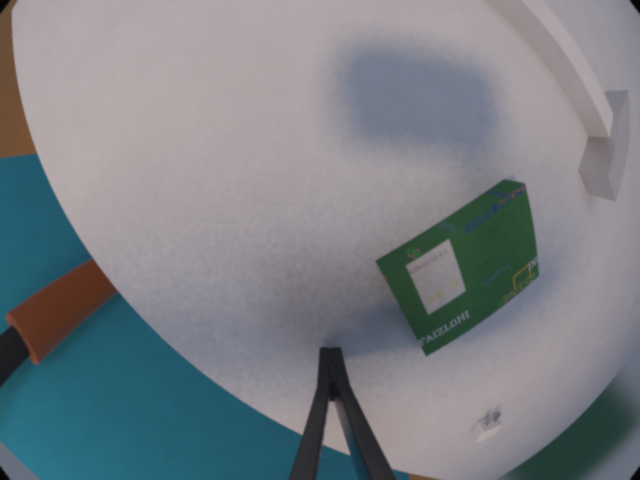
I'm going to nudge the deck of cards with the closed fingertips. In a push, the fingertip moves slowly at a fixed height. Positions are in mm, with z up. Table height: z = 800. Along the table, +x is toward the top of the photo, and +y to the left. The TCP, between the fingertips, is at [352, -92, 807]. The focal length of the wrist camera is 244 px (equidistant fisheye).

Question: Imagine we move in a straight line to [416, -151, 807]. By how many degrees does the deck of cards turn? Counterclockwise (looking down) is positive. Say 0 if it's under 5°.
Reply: -28
